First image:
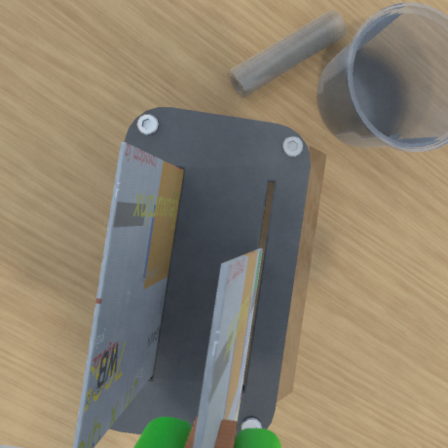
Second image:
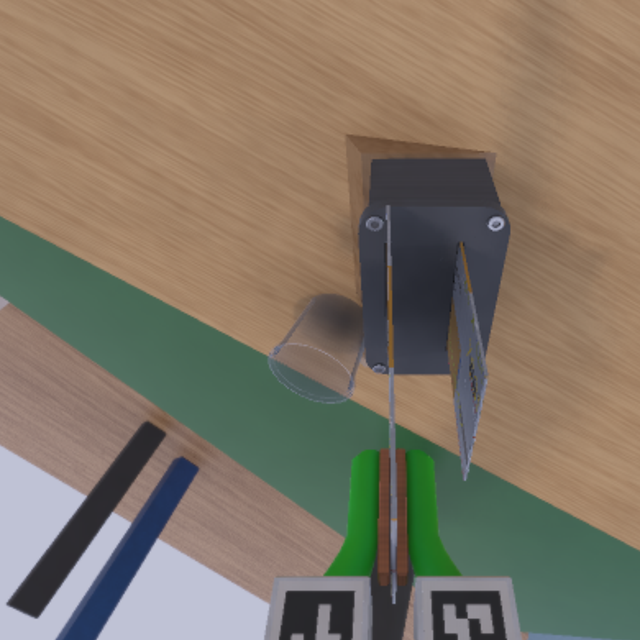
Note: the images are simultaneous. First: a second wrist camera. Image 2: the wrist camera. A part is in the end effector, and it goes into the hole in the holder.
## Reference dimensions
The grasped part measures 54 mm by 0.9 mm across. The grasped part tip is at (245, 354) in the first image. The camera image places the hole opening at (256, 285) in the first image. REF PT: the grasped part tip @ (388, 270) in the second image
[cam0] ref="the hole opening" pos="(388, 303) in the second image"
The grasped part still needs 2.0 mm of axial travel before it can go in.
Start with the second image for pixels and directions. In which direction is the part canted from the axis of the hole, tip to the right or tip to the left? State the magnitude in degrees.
1° left
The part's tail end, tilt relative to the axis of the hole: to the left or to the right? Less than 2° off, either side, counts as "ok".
ok
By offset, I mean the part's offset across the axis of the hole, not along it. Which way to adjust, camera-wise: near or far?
Far.
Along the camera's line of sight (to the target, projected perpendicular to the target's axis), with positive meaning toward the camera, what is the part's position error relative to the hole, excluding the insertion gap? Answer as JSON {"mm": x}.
{"mm": 17.3}
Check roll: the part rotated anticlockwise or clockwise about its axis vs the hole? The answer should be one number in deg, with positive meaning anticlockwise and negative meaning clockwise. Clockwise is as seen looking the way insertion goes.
0
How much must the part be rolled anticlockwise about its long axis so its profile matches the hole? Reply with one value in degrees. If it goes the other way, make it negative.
0
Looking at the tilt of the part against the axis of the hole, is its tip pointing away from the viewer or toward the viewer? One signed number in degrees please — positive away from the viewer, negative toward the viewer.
-2
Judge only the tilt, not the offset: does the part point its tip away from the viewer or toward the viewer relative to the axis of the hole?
Toward
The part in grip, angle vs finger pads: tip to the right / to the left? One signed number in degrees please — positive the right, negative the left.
-1
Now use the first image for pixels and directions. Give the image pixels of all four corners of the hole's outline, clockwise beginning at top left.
(268, 183), (274, 184), (244, 389), (237, 388)
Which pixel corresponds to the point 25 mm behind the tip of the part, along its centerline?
(237, 379)
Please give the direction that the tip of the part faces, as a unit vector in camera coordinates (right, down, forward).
[-0.05, 0.07, 1.00]
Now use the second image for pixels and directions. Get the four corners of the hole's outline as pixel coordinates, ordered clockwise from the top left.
(385, 244), (390, 244), (391, 350), (386, 350)
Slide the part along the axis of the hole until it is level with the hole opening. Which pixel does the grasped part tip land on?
(388, 266)
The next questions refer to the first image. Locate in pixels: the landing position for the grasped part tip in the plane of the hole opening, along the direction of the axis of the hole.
(245, 352)
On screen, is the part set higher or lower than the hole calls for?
lower
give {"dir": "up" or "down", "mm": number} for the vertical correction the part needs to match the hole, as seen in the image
{"dir": "up", "mm": 17.1}
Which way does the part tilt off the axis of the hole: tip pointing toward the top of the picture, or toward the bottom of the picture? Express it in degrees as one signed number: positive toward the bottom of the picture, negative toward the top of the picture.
+2
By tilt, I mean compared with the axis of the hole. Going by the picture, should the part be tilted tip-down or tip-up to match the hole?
tip-up
